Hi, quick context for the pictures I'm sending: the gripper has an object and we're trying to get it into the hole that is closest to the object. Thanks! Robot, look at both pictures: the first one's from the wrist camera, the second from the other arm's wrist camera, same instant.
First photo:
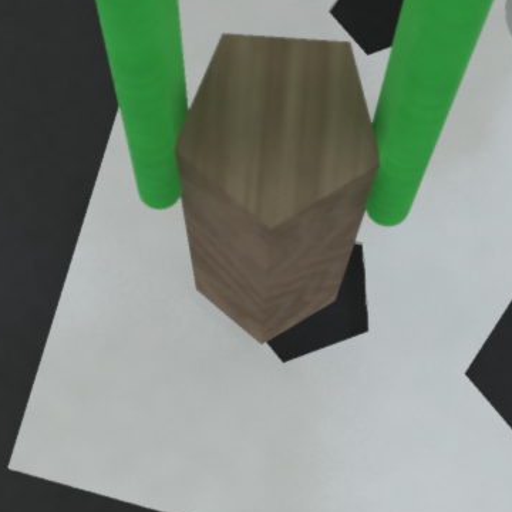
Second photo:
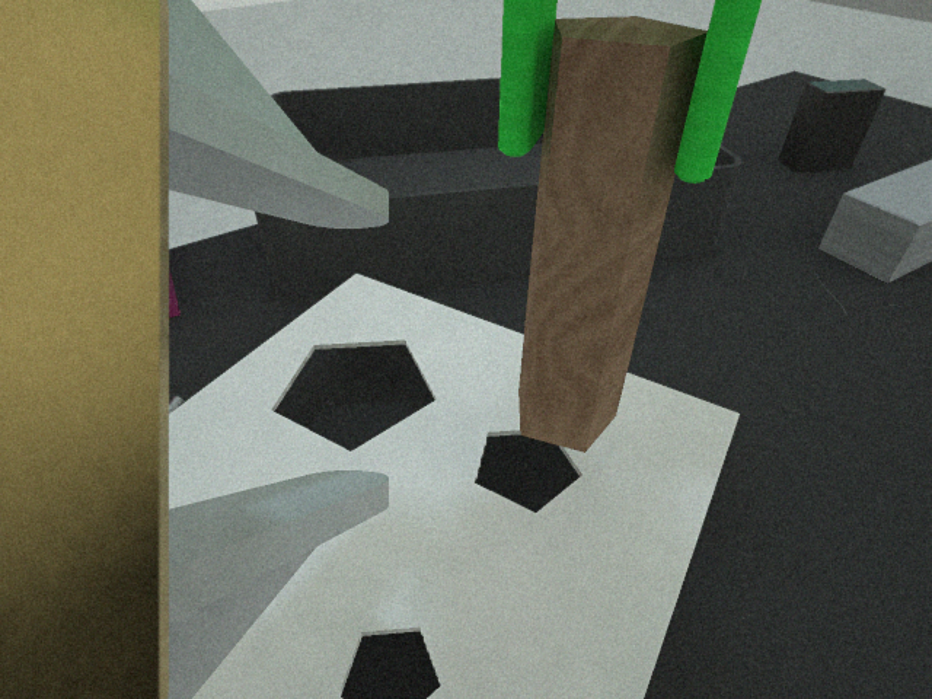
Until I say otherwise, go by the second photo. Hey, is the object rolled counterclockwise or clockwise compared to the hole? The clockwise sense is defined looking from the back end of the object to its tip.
Counterclockwise

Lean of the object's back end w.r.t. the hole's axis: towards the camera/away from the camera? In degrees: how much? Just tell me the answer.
Away, 3°

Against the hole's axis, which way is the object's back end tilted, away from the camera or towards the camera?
Away

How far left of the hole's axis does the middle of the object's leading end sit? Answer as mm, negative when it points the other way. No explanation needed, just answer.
-7.0

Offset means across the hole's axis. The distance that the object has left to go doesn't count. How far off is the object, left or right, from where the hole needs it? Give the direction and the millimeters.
7.0 mm right

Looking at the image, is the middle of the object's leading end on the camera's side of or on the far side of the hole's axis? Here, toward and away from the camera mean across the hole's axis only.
Far side

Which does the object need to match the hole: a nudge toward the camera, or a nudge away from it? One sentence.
It needs a nudge toward the camera.

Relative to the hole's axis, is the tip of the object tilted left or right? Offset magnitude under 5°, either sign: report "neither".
neither
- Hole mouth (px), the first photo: (303, 289)
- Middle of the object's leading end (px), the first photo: (267, 273)
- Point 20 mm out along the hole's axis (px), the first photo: (308, 259)
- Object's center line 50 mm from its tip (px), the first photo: (273, 190)
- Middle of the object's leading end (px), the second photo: (562, 413)
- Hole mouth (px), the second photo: (525, 464)
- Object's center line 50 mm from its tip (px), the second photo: (596, 207)
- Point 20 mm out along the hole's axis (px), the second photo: (531, 409)
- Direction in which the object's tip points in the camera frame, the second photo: [-0.02, 0.79, 0.62]
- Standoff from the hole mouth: 18.4 mm
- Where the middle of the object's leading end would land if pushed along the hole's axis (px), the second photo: (554, 464)
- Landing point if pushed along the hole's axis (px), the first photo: (265, 300)
